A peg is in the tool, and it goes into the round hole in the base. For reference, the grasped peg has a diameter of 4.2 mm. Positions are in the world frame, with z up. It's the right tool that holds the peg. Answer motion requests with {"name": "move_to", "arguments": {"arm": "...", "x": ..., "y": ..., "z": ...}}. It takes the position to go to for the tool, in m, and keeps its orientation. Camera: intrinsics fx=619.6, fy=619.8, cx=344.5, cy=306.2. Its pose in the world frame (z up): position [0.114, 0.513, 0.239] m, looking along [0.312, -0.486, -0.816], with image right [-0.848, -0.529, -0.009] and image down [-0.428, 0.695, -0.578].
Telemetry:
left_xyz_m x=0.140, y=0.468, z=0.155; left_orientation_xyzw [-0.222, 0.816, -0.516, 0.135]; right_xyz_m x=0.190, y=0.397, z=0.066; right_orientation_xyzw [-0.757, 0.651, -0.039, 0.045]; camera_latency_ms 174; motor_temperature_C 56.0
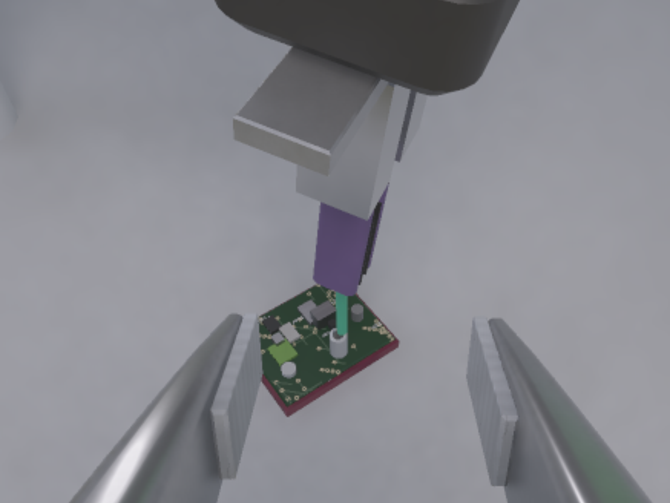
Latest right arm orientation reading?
[-0.757, 0.651, -0.039, 0.045]
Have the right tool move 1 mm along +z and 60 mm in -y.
{"name": "move_to", "arguments": {"arm": "right", "x": 0.190, "y": 0.337, "z": 0.067}}
